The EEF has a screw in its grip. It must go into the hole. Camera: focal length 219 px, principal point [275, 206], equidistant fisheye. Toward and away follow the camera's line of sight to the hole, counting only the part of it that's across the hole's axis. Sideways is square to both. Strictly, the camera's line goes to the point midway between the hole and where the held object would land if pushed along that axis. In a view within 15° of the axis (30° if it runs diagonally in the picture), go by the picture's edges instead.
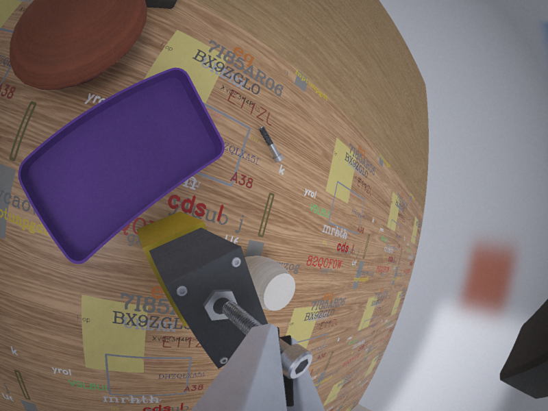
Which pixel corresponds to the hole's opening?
[221, 306]
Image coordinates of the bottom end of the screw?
[228, 307]
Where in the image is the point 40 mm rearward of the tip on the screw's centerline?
[287, 356]
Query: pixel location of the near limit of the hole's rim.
[216, 300]
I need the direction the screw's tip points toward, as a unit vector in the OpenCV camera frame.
[-0.66, -0.14, 0.74]
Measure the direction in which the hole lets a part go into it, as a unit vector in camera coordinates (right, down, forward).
[-0.63, -0.08, 0.77]
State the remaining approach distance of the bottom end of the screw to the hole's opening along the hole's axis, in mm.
1 mm
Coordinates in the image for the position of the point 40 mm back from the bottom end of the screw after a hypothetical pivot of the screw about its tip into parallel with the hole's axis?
[284, 354]
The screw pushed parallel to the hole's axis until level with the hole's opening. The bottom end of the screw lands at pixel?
[227, 306]
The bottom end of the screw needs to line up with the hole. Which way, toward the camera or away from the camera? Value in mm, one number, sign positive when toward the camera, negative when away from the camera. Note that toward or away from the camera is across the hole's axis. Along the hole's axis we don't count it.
3
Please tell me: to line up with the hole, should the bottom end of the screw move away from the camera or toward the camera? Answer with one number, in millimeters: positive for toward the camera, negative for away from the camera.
3
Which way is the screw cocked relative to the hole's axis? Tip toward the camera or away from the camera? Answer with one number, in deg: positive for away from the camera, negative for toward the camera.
-4
